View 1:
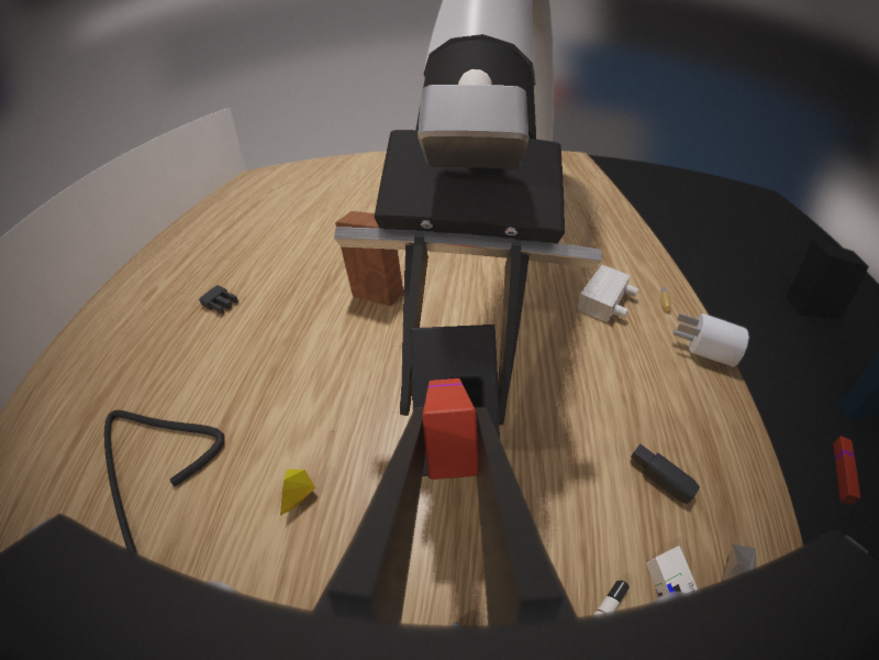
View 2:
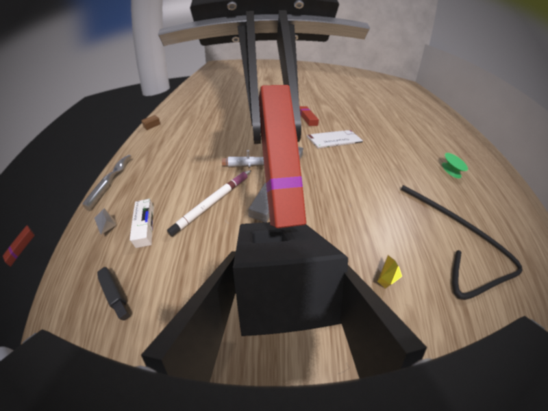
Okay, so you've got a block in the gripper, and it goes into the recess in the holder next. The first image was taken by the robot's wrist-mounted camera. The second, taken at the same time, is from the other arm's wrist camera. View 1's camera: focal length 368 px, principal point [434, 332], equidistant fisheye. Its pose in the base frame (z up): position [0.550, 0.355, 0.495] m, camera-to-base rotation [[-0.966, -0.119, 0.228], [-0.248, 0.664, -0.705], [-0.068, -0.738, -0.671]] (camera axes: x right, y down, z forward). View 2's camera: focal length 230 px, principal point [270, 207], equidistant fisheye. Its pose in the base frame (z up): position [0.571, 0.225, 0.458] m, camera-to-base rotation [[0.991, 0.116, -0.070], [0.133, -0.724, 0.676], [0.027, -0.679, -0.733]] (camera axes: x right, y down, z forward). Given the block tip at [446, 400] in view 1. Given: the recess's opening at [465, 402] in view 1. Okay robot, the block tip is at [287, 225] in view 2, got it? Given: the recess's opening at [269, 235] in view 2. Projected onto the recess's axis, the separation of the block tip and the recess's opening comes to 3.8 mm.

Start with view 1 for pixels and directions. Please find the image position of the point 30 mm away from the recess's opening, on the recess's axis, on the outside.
[468, 408]

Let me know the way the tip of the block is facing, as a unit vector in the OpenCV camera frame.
[0.01, 0.00, 1.00]

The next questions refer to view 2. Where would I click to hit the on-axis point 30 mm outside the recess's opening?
[265, 155]

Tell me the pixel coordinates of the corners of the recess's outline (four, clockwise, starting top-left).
[252, 231], [282, 229], [289, 240], [253, 242]

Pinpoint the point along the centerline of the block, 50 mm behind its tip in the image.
[273, 100]

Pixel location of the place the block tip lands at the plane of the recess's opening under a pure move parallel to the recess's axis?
[287, 234]

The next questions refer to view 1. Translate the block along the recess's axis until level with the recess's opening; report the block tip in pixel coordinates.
[446, 400]

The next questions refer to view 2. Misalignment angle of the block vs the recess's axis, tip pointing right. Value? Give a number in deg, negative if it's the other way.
+4

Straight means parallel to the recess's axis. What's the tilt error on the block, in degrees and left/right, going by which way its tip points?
4° right

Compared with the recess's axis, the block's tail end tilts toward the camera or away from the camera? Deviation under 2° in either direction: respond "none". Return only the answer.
away

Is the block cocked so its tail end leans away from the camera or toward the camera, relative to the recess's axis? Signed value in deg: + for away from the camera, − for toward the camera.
+7

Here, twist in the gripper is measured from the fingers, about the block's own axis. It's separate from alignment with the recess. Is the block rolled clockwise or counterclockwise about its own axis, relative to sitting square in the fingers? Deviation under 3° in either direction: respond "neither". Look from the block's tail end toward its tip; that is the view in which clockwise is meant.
counterclockwise
